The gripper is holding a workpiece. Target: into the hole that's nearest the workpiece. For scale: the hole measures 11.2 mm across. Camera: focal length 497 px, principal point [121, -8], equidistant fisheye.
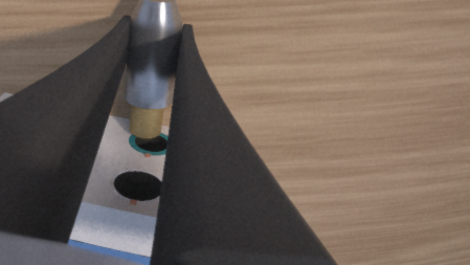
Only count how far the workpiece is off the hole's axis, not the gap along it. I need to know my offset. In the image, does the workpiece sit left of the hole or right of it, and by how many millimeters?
Left of it, 2.8 mm

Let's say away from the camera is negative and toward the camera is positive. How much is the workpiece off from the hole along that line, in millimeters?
-4.4 mm

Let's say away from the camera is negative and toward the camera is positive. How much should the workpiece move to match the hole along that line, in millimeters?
+4.4 mm

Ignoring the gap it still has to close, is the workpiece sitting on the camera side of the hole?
No

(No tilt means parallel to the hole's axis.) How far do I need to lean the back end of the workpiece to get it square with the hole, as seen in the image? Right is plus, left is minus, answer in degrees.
2°
